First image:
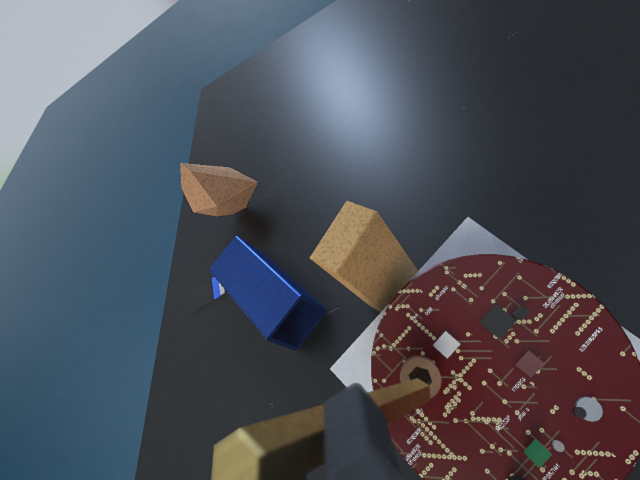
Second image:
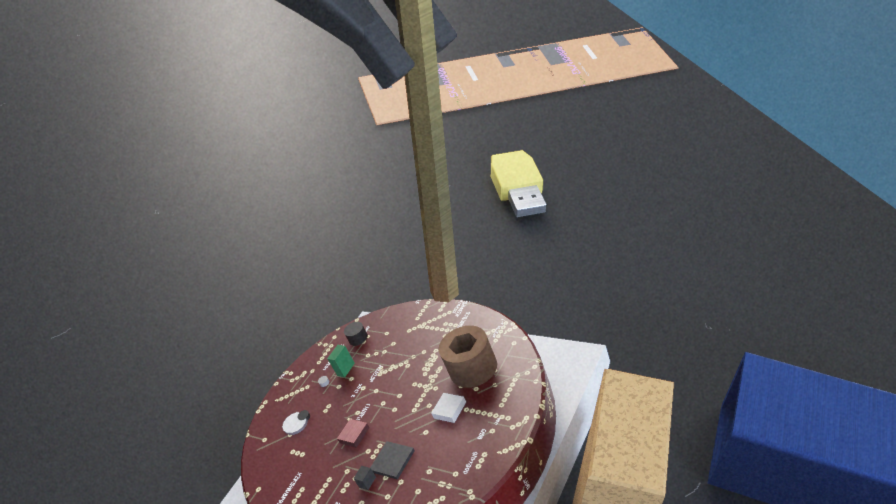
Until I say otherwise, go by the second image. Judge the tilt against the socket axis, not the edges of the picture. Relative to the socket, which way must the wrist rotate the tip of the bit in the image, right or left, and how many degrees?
Right, 13 degrees
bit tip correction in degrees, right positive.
13
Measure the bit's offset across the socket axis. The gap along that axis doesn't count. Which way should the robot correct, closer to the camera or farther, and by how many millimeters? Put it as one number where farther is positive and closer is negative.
-1.6 mm
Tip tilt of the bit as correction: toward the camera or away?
As correction, the tip should be tilted 4° toward the camera.
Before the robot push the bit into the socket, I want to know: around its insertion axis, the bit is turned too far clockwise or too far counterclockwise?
Too far clockwise
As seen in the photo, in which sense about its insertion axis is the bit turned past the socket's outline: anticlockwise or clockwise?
clockwise
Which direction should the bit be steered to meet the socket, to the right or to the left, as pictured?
It should be steered to the left.
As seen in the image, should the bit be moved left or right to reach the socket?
Left
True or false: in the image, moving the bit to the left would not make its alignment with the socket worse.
True
